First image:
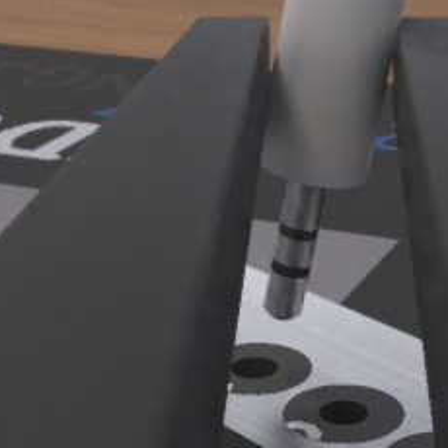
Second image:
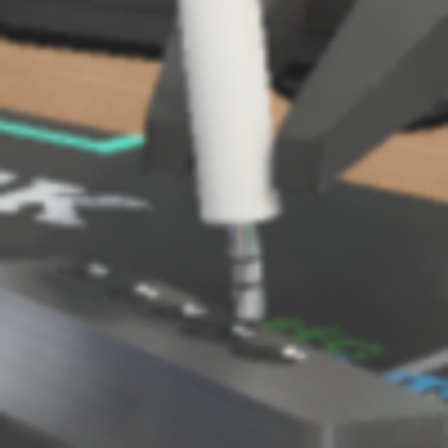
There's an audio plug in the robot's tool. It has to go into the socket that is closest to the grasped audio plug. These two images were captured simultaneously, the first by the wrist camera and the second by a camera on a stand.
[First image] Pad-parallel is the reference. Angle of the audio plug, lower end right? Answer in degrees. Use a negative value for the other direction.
-11
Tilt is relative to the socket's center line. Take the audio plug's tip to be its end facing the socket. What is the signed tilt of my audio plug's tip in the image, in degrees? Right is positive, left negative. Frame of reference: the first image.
-11°
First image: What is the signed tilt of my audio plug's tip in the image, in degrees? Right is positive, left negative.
-11°
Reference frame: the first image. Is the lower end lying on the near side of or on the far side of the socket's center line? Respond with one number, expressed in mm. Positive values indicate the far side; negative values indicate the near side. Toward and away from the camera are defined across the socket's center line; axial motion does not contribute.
1
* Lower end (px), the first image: (281,314)
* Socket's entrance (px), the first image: (254,368)
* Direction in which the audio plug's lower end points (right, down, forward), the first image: [-0.19, 0.97, 0.14]
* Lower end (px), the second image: (251,318)
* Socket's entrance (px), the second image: (266,354)
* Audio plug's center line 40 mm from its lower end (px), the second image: (220,18)
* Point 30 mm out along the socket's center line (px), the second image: (288,132)
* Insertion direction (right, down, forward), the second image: [-0.12, 0.97, 0.23]
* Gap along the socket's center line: 5 mm
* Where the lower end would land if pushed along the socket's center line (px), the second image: (248,353)
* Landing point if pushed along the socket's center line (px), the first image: (281,364)
